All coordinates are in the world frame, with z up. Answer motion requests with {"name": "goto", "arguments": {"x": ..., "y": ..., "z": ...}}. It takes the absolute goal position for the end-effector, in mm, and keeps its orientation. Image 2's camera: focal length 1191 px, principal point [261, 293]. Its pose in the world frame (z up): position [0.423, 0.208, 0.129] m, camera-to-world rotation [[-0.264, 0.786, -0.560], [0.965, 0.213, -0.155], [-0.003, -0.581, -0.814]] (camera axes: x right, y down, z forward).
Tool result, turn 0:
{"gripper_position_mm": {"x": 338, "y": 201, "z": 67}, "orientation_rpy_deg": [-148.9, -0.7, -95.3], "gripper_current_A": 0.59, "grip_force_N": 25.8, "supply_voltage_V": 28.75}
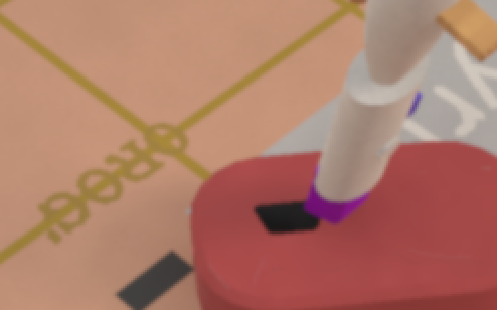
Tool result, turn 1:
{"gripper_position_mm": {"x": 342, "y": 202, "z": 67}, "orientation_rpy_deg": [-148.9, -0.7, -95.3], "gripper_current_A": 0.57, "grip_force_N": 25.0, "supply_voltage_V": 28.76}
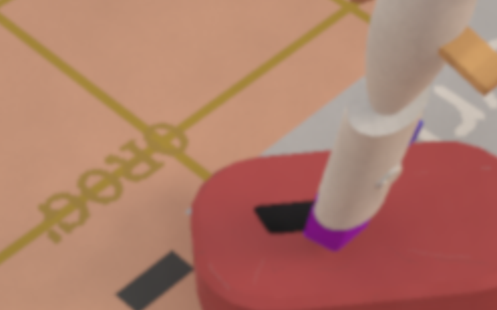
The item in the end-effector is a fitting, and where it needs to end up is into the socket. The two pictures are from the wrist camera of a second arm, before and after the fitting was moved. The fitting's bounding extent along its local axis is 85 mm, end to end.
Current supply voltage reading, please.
28.76 V
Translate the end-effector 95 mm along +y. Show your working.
Now at {"x": 342, "y": 202, "z": 67}
Move by {"x": 0, "y": 95, "z": 0}
x: 342 + 0 = 342
y: 202 + 95 = 297
z: 67 + 0 = 67
Final answer: {"name": "goto", "arguments": {"x": 342, "y": 297, "z": 67}}
